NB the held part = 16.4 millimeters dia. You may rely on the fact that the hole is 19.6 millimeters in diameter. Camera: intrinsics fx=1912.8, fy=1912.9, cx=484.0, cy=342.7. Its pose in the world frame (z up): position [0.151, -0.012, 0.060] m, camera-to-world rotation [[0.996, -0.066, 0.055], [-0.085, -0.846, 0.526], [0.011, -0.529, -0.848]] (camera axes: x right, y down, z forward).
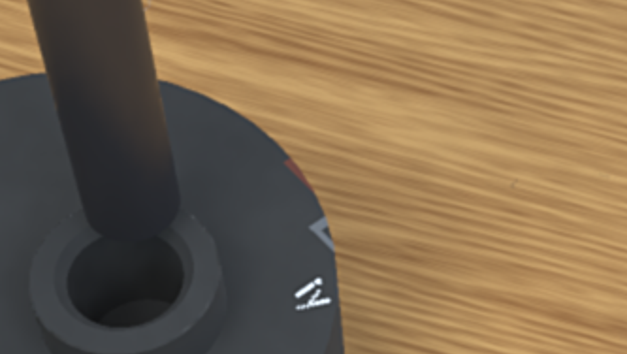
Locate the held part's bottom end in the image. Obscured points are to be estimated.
(133, 209)
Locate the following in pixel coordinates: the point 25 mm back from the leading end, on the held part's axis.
(112, 116)
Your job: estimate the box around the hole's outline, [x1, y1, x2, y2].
[64, 224, 182, 321]
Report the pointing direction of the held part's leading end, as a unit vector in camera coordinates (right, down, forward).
[-0.02, 0.53, 0.85]
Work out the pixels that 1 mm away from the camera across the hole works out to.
4.9
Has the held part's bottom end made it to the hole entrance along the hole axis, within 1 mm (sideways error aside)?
Yes
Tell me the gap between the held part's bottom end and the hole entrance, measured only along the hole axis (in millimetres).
0
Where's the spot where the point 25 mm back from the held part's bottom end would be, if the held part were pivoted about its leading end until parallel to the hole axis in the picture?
(111, 116)
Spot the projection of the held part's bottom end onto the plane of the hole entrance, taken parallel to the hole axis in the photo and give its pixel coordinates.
(133, 210)
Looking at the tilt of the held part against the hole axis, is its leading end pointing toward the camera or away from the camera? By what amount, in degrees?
0°
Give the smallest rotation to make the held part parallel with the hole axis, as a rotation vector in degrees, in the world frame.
[0, 0, 0]
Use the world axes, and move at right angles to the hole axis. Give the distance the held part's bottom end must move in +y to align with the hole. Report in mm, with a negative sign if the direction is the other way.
-13
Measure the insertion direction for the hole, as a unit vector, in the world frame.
[0.00, 0.00, -1.00]
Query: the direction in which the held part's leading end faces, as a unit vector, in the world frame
[-0.01, 0.00, -1.00]
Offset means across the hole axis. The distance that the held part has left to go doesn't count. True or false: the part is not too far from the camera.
False
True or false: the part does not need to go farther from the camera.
True
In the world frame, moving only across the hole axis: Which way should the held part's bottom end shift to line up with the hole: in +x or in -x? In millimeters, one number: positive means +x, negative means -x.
-2
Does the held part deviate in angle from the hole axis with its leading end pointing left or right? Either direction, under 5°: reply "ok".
ok
